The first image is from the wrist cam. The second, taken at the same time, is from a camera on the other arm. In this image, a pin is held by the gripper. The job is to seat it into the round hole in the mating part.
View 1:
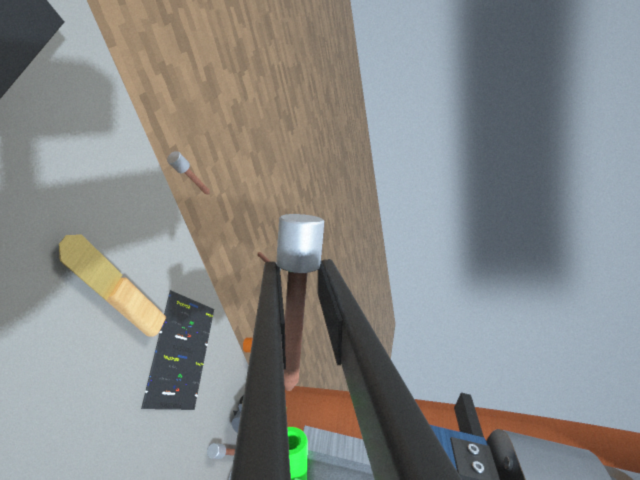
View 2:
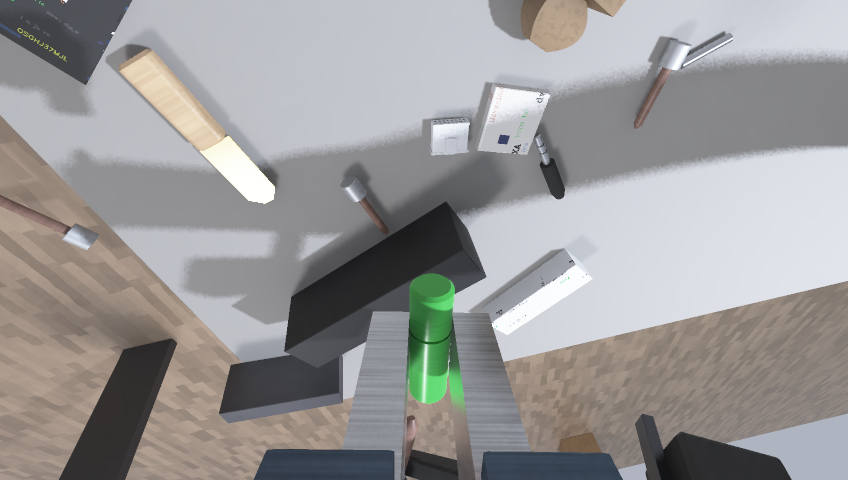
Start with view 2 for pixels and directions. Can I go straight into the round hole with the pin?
No. Tilt the pin's rear end 10° to the right and 3° further from the camera, pivoting on its tip. Move the pin 5 mm to the right and 1 mm nearer to the camera. Then slide it straight in.
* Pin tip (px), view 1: (288, 389)
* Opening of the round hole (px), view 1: (290, 440)
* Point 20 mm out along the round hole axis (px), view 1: (289, 399)
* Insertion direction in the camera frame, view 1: [-0.02, 0.91, 0.40]
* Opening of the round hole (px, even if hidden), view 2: (427, 387)
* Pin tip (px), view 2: (412, 417)
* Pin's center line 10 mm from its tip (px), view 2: (407, 434)
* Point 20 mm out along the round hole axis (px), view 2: (426, 422)
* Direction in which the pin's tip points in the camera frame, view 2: [0.19, -0.86, -0.47]
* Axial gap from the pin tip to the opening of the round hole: 19 mm
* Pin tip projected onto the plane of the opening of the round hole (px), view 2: (412, 384)
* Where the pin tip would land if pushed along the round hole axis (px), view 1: (289, 428)
